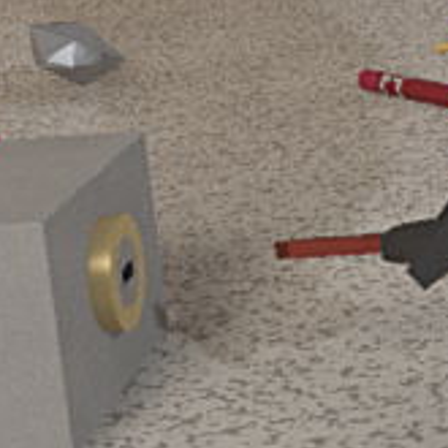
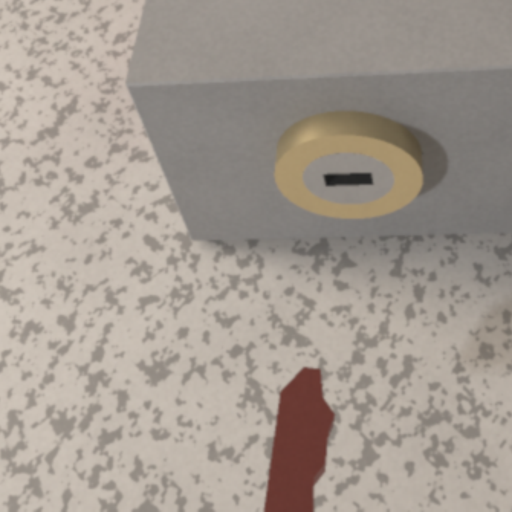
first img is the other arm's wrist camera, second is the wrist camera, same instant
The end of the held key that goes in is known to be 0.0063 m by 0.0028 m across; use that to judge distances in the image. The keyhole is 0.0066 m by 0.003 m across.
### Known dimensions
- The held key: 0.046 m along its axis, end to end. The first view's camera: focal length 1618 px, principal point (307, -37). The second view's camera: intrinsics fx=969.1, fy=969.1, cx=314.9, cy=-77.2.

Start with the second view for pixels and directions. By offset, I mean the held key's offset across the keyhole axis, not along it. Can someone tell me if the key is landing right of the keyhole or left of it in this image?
It's landing left of it.
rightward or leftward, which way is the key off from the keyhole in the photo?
leftward
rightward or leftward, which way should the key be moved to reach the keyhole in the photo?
rightward
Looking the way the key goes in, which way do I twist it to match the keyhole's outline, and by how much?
Counterclockwise, 10°
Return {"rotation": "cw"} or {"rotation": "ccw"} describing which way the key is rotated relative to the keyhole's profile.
{"rotation": "cw"}
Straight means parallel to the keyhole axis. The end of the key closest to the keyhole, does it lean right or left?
It leans right.
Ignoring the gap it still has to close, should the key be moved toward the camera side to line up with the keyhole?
No
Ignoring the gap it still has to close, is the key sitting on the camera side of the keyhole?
Yes
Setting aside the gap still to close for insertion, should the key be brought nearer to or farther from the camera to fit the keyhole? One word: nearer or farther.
farther
